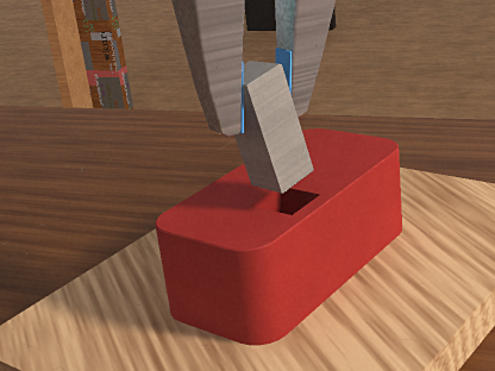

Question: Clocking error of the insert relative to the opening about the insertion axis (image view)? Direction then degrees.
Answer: CW 11.3 deg
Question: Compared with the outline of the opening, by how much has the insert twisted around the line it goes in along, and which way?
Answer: Clockwise, 11.3°.
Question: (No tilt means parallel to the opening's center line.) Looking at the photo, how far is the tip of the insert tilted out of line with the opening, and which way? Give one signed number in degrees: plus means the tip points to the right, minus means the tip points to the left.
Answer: 10.6°
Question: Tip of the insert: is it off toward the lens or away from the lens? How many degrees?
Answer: Away from the lens, 3.9°
